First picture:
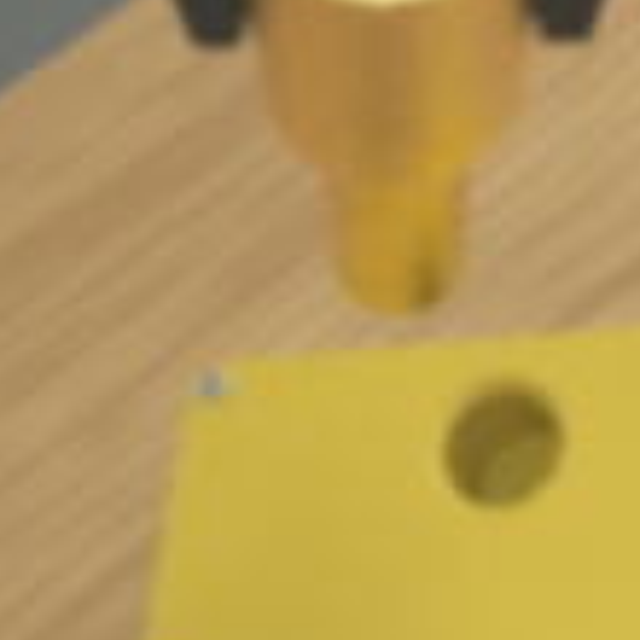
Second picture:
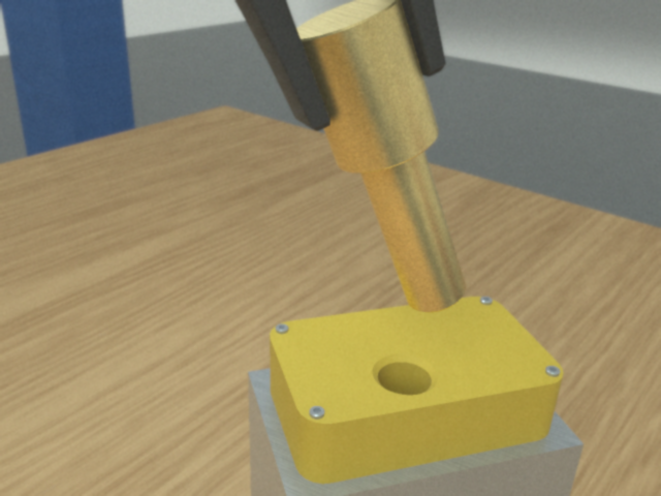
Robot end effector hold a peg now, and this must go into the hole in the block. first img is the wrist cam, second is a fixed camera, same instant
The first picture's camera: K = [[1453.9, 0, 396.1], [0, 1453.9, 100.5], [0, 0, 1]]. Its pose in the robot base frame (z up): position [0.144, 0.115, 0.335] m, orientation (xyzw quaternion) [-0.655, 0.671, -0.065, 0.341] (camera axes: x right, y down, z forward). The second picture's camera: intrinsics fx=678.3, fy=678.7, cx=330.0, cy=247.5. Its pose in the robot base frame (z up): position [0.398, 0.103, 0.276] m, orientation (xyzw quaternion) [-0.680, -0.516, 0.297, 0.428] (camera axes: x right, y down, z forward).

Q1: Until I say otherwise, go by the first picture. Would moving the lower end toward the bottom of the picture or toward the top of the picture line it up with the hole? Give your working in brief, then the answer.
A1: Lower end at [398, 256], hole at [495, 443]
Gap along the axis ≈ 39.3 mm
Pushed straight in, it lands at [489, 366]
Its miss has a component of 77.3 px toward the top of the picture
Scale that way ≈ 5.93 px/mm
Offset = 77.3 / 5.93 = 13.0 mm
Answer: down
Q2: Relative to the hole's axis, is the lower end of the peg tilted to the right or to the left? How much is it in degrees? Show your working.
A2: Lower end at [398, 256]
50 mm back along its center line: [393, 79]
If it were straight, that would be at [235, 58]
The difference has a component of 149.8 px to the right
At about 8.34 px/mm, that's 149.8 / 8.34 = 18.0 mm
Its upper end leans asin(18.0 / 50) = 21° that way, so its lower end points to the left
Answer: left, 21°
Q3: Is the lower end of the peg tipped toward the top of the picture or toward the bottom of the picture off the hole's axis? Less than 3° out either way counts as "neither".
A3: up
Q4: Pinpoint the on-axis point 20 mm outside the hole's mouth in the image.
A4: [450, 394]
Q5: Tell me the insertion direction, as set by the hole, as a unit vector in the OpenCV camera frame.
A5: [0.37, 0.53, 0.76]
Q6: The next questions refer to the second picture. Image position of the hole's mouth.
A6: [405, 373]
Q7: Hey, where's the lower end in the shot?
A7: [437, 295]
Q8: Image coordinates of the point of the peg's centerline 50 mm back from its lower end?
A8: [389, 152]
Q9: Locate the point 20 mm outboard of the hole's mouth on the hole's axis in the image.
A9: [410, 326]
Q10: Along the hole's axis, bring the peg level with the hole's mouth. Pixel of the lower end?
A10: [424, 396]
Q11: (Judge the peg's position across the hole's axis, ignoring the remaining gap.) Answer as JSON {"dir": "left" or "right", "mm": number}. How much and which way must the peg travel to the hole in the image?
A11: {"dir": "left", "mm": 7.5}
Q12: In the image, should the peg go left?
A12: Yes
